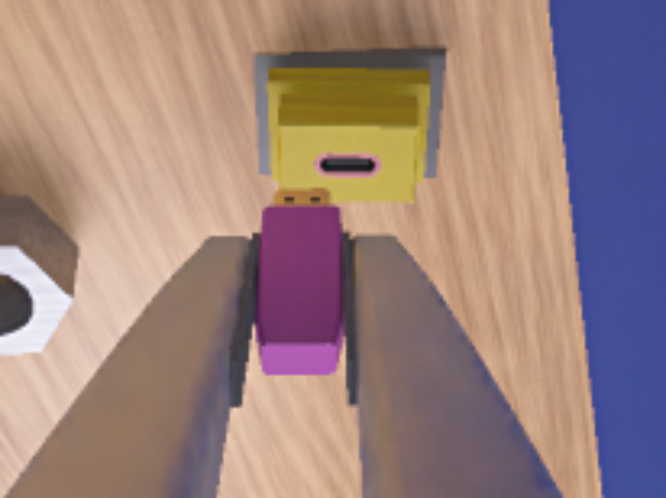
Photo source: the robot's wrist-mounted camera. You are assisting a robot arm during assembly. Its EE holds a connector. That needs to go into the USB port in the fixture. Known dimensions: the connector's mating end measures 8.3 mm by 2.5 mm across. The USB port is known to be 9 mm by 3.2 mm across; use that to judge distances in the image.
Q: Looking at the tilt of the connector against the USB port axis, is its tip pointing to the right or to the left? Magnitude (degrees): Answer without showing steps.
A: 1° left
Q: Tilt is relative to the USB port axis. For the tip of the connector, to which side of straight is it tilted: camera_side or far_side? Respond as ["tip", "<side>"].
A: ["tip", "far_side"]
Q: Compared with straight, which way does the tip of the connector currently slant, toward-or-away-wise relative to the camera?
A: Away from the camera
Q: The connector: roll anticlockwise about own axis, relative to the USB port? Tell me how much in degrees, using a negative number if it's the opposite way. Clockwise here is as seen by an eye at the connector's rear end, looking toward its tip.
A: 1
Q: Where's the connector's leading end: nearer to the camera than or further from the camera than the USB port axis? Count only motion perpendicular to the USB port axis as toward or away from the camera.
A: Nearer
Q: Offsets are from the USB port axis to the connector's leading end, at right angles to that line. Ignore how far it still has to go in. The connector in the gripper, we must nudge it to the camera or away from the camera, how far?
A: Away from the camera, 6.6 mm.
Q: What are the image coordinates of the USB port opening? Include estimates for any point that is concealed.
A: (347, 165)
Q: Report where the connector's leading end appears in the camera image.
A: (302, 195)
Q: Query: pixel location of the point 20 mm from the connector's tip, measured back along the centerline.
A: (300, 276)
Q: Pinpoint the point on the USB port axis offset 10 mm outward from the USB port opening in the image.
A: (347, 206)
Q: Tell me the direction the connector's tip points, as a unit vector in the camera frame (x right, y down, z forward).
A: [-0.01, -0.54, 0.84]
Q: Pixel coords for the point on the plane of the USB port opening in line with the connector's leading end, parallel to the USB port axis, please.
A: (306, 130)
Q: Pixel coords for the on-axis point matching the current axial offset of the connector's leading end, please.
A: (346, 230)
